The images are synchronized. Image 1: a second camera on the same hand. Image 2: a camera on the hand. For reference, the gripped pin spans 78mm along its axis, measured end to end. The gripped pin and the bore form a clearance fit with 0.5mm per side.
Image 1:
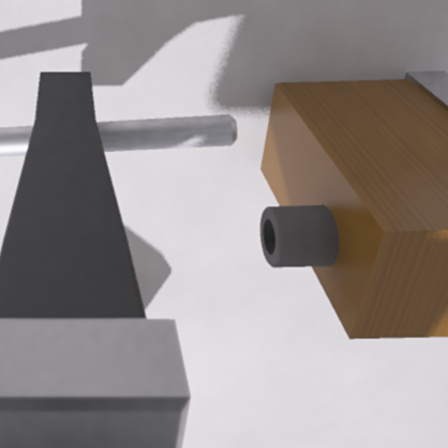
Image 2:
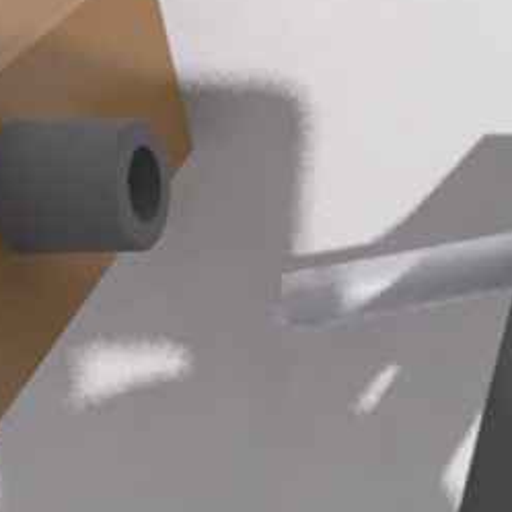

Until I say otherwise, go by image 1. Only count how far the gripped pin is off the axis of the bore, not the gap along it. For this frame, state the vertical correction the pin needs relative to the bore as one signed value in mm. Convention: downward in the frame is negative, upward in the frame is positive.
-25.3 mm

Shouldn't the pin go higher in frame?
No

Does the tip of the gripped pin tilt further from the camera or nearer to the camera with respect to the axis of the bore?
nearer

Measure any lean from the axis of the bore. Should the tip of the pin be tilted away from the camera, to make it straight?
Yes

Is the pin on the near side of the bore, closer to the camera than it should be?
Yes

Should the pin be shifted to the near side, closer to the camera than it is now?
No
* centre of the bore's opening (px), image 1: (269, 236)
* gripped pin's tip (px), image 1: (236, 129)
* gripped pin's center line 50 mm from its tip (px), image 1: (28, 140)
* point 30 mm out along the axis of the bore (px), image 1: (142, 239)
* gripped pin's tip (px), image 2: (279, 304)
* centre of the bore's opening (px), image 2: (145, 184)
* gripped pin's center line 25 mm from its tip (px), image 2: (474, 268)
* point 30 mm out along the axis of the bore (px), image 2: (423, 177)
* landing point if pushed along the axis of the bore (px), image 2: (218, 306)
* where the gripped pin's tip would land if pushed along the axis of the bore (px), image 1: (269, 128)

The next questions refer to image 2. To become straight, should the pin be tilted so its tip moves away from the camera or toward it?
It should be tilted so its tip moves away from the camera.
